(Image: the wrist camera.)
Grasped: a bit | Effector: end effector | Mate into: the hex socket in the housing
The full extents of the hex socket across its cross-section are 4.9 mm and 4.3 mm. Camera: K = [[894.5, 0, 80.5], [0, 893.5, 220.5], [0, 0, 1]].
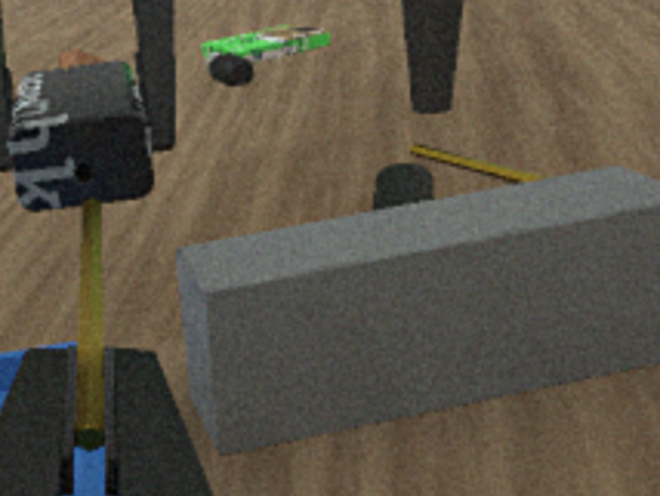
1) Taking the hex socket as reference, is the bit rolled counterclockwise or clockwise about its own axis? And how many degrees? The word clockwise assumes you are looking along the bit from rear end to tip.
Unclear from this view: probably between 38° clockwise and 2° counterclockwise. A closer look or another angle would help.
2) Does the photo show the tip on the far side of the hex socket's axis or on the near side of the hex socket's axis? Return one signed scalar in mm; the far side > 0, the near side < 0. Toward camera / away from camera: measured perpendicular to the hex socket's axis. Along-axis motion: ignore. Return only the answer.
0.2
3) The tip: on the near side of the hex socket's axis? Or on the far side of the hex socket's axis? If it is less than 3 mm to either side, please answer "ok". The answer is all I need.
ok
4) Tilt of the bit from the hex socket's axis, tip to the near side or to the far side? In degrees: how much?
0°
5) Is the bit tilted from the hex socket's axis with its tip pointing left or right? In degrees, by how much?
2° right
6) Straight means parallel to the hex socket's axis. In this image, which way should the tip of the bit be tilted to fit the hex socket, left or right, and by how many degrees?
Left, 2 degrees
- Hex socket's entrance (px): [84, 174]
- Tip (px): [91, 206]
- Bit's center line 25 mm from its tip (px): [91, 257]
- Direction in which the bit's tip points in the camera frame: [0.01, -0.39, 0.92]
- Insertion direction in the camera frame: [-0.01, -0.39, 0.92]
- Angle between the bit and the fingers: 0°
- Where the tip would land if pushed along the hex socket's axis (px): [89, 174]
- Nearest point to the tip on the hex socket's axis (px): [85, 206]
